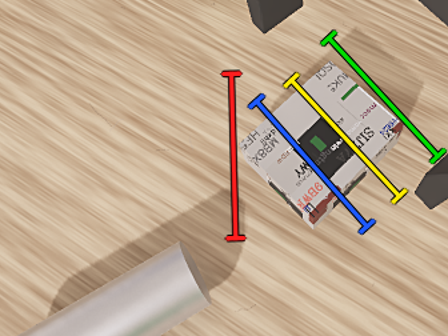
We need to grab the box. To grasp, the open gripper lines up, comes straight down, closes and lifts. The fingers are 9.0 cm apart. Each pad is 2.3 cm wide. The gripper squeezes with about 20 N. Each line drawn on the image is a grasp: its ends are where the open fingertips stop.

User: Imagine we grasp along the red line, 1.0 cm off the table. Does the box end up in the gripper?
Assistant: No
